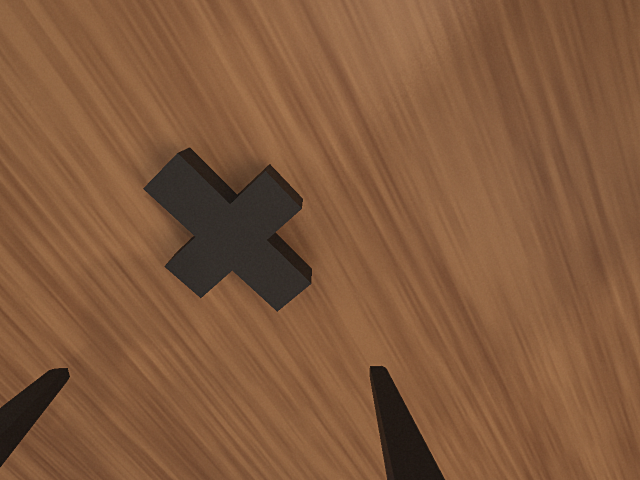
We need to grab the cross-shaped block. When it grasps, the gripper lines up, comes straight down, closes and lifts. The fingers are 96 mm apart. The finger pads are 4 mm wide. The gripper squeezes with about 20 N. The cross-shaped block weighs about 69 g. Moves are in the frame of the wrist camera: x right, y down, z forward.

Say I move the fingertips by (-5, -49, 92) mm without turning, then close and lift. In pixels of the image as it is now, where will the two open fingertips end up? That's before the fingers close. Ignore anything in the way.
(165, 228) and (340, 227)

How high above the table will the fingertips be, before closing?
7 mm

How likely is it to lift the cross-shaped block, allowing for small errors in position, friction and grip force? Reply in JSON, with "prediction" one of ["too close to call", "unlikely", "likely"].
{"prediction": "likely"}

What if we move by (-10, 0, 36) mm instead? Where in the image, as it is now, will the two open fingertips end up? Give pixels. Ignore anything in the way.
(100, 342) and (334, 341)

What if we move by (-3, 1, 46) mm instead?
(129, 340) and (350, 338)
